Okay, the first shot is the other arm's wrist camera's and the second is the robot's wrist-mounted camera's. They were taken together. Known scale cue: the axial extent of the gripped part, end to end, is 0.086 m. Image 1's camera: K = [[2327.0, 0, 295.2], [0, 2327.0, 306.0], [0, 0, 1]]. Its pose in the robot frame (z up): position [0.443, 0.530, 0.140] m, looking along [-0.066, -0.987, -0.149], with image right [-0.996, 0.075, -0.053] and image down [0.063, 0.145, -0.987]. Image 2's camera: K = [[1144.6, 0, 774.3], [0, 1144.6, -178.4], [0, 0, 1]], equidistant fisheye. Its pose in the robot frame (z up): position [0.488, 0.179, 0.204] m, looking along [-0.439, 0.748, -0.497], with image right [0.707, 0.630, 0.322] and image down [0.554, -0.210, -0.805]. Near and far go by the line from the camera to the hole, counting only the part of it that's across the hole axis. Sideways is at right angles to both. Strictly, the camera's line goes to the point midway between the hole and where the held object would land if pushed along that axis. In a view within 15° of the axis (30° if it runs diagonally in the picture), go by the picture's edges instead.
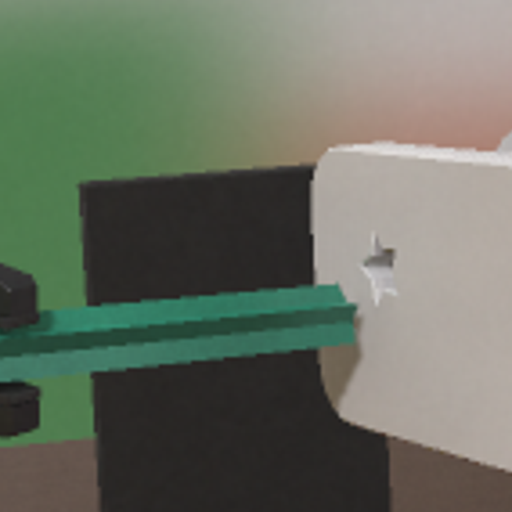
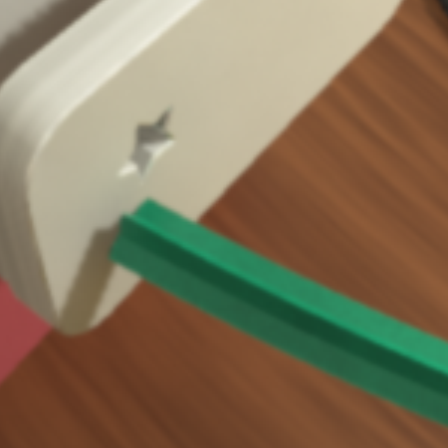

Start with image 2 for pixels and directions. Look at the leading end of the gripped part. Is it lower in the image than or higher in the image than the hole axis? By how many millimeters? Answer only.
lower, 9.8 mm

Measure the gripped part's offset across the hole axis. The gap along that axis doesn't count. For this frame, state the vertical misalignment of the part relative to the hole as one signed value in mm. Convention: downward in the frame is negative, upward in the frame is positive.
-9.8 mm

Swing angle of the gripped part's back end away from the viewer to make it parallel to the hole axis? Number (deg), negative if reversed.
0

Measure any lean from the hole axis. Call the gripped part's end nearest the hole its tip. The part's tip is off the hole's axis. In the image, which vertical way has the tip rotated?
Down

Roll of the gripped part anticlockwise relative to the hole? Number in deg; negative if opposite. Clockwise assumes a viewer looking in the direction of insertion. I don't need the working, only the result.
-8

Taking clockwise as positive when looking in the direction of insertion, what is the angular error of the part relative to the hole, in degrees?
8°
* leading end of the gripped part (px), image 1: (344, 317)
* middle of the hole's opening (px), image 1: (379, 269)
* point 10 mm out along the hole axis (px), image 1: (316, 277)
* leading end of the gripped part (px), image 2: (127, 231)
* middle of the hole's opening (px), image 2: (149, 146)
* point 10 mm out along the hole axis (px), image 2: (216, 192)
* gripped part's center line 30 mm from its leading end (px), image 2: (356, 348)
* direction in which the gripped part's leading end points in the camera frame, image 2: [-0.94, -0.34, 0.03]
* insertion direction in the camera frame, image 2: [-0.90, -0.42, 0.10]
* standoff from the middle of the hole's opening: 1.9 mm
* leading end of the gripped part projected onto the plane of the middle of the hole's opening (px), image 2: (114, 222)
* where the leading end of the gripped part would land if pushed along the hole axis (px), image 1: (356, 315)

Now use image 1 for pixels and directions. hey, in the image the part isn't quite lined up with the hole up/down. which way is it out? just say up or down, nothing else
down

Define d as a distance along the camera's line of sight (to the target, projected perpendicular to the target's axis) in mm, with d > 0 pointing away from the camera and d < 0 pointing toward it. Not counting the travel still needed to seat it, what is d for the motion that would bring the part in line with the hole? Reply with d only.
-8.4
